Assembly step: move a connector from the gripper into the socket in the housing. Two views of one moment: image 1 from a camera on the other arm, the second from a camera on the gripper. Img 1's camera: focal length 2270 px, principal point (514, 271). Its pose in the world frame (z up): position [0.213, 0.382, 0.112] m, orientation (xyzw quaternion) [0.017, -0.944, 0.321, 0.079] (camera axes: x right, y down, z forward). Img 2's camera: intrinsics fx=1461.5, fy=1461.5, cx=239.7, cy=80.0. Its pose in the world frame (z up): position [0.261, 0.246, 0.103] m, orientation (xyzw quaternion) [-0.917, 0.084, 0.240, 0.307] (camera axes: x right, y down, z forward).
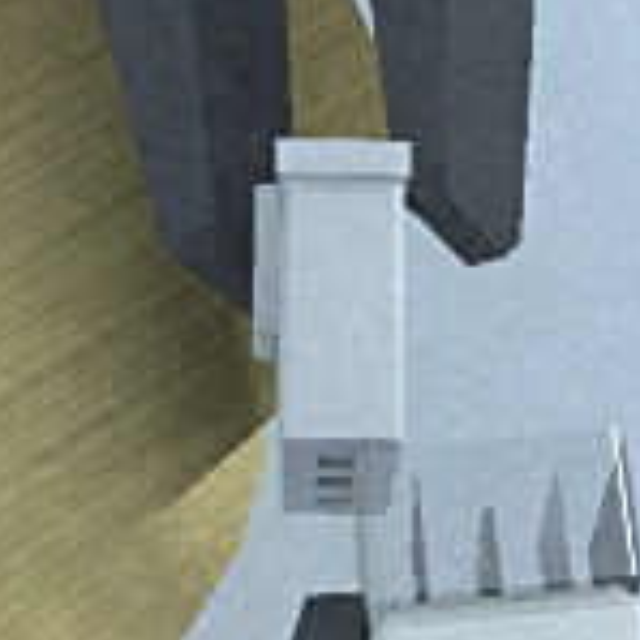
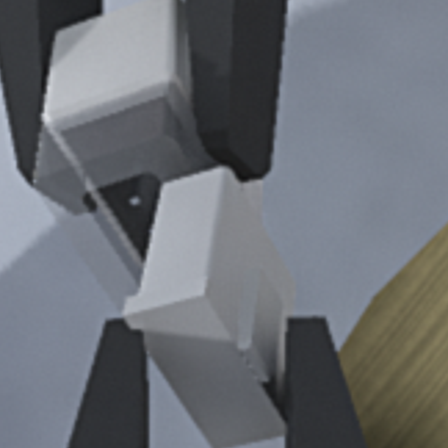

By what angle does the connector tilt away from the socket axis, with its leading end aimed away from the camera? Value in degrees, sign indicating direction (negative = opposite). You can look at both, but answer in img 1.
3

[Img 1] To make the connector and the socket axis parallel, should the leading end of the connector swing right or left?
Right

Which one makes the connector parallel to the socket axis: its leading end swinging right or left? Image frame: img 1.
Right

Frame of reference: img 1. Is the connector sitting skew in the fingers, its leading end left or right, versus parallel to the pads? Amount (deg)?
Left, 7°

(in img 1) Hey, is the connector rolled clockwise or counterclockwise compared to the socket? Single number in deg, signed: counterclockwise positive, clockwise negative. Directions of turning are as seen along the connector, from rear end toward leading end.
2

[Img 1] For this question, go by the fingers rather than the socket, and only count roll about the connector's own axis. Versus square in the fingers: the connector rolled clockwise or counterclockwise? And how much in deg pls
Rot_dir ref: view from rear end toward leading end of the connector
Counterclockwise, 25°

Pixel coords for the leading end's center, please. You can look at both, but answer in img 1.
(337, 481)

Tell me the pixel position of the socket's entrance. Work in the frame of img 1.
(479, 507)

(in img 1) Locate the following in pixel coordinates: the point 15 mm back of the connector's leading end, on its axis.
(339, 229)

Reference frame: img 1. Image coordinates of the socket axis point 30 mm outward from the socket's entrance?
(425, 35)

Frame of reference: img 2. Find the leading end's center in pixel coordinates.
(231, 235)

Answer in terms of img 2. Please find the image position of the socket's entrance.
(153, 242)

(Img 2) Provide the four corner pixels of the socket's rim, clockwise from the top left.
(78, 194), (153, 169), (225, 288), (154, 310)

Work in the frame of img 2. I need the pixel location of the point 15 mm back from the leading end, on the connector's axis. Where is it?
(212, 358)

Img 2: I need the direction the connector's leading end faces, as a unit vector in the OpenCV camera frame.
[0.10, -0.59, 0.80]

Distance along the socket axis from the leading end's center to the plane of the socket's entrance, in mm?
2.2 mm

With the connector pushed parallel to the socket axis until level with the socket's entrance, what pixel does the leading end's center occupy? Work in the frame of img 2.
(230, 218)

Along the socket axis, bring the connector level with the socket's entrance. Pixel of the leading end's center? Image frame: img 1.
(340, 520)

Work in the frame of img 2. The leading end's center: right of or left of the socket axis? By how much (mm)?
Right, 7.0 mm
